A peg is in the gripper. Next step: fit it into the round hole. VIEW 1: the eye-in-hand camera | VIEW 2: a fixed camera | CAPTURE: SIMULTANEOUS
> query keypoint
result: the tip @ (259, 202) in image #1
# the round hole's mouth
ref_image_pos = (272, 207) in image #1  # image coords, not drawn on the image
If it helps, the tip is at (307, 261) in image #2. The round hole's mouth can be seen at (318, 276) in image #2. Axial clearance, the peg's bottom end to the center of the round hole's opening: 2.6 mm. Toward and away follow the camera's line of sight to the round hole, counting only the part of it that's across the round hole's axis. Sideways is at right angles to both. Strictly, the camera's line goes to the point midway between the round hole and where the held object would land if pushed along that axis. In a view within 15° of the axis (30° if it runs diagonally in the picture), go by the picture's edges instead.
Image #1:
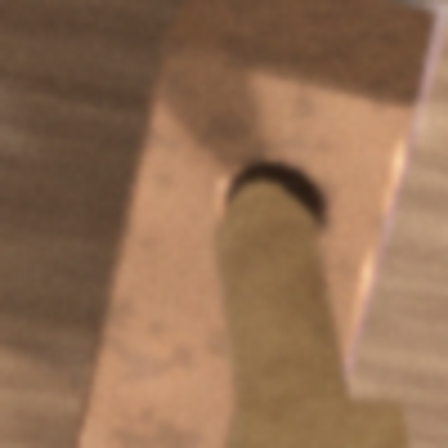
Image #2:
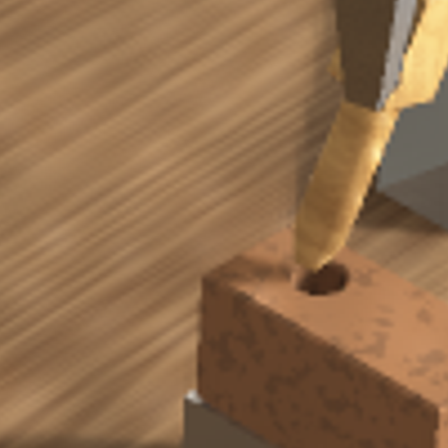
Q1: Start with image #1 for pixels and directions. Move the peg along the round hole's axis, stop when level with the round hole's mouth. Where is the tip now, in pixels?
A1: (264, 190)
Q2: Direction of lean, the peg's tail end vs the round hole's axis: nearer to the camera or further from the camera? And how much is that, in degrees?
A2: further, 7 degrees
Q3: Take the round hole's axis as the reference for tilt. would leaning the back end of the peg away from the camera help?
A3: no
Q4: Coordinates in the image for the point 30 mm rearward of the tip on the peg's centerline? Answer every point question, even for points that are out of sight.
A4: (298, 430)
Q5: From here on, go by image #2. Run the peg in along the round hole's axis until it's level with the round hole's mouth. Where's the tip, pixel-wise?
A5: (306, 275)
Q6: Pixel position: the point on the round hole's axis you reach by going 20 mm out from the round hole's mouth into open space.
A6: (325, 172)
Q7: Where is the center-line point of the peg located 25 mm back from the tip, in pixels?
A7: (361, 129)
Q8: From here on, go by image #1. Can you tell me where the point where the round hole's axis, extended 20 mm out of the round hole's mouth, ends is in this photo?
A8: (235, 314)
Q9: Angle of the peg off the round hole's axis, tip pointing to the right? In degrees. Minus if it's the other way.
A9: -16
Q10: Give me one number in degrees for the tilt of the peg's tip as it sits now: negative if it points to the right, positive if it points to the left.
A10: +16°
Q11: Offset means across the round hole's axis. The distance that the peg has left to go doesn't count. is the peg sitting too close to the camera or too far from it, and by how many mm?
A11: too close to the camera, 1 mm
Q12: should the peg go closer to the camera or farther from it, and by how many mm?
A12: farther from the camera, 1 mm
